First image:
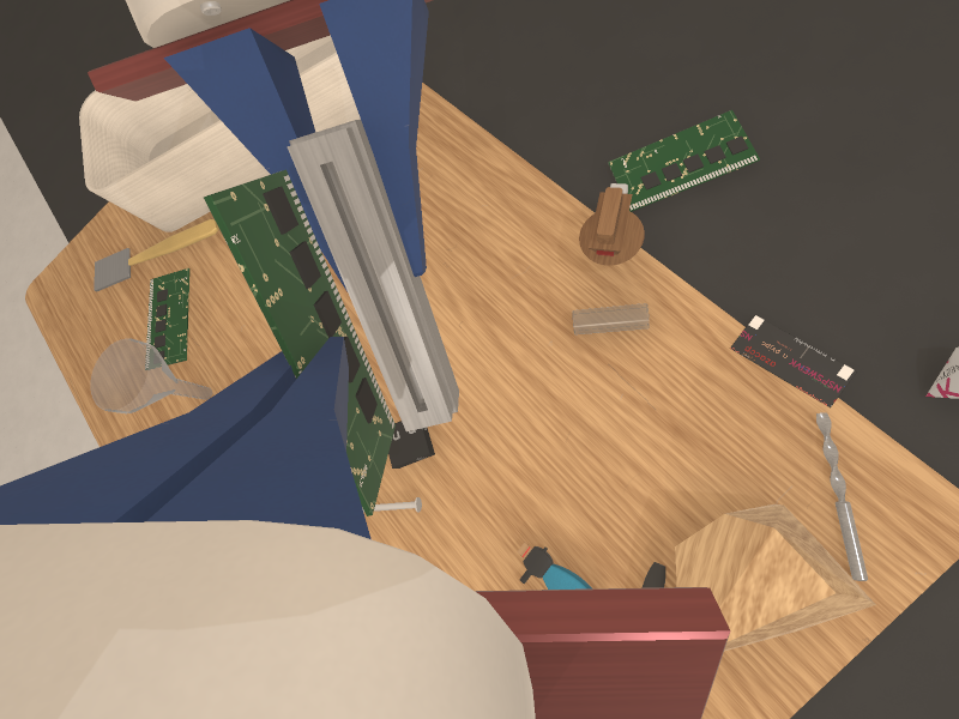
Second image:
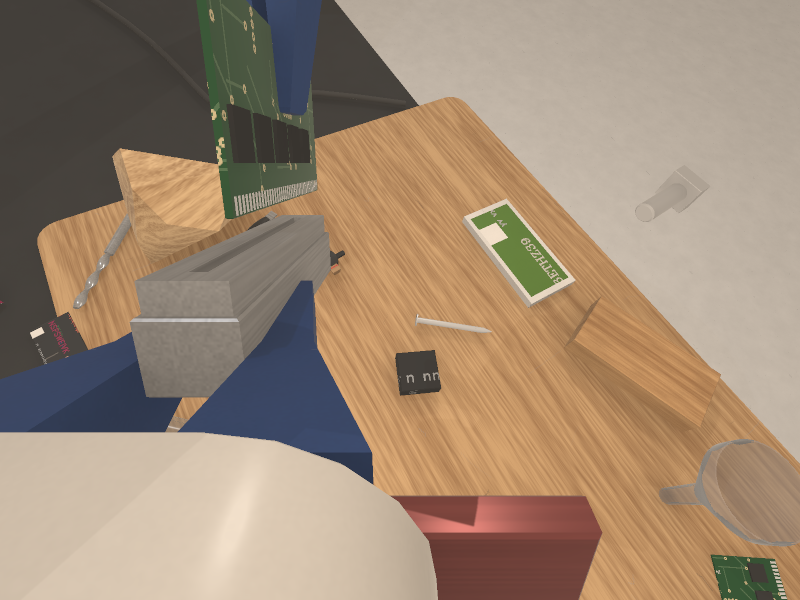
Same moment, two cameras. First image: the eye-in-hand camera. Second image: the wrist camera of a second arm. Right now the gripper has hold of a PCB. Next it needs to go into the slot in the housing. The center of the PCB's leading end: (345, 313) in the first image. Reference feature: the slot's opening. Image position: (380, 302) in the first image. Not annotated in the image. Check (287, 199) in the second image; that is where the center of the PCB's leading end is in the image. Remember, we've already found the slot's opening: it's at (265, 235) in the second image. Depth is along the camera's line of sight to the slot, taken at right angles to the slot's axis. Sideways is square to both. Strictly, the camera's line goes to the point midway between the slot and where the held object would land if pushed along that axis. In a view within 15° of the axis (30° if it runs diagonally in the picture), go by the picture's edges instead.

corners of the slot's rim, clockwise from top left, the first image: (319, 165), (332, 161), (428, 410), (417, 412)
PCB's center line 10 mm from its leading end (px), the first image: (337, 327)
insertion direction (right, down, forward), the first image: [0.00, -0.46, 0.89]
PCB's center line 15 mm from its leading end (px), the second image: (282, 143)
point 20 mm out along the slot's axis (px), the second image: (257, 165)
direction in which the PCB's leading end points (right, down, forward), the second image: [0.00, 0.95, 0.32]
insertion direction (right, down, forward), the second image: [0.00, 0.95, 0.32]
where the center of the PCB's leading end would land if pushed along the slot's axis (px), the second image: (290, 237)
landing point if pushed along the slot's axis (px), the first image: (353, 301)
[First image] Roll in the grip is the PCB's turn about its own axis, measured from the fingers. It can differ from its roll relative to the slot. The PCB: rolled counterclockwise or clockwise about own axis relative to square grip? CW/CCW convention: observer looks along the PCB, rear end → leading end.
counterclockwise
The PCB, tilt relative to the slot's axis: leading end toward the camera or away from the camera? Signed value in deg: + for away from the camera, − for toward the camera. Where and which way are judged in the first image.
0
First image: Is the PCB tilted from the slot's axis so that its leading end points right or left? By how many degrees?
0°
